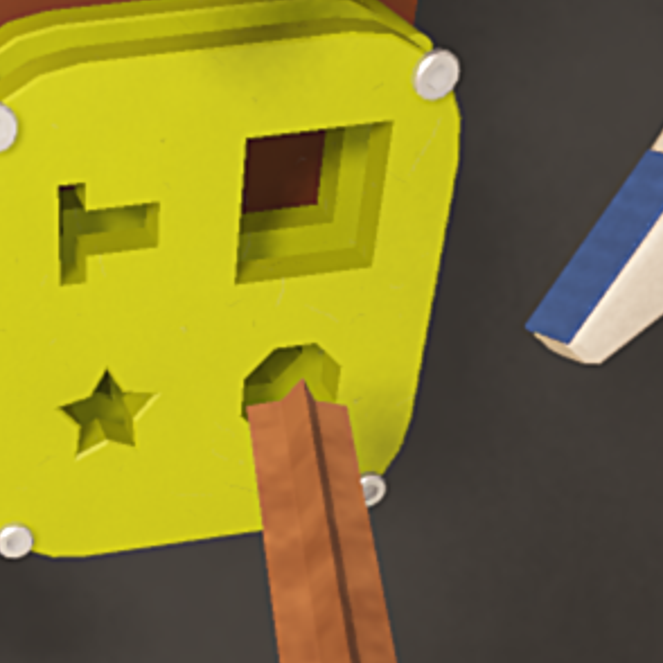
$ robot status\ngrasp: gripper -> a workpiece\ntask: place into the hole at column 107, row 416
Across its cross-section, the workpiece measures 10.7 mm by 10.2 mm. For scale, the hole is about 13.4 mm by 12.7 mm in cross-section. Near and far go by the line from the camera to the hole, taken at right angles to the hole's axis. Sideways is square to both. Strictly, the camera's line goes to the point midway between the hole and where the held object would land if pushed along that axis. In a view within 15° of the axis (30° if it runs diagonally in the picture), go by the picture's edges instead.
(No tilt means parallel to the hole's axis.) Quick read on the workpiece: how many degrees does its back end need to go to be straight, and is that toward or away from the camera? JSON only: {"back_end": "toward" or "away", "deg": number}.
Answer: {"back_end": "toward", "deg": 6}

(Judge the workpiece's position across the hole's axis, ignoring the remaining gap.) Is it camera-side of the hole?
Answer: Yes.

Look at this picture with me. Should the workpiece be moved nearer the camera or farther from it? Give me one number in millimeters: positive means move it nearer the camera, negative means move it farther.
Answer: -12.4 mm

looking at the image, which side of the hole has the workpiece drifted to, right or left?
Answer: right

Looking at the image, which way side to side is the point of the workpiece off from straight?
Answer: Right

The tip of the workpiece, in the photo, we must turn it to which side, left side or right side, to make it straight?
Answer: left

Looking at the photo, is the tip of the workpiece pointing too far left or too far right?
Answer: It's pointing too far right.
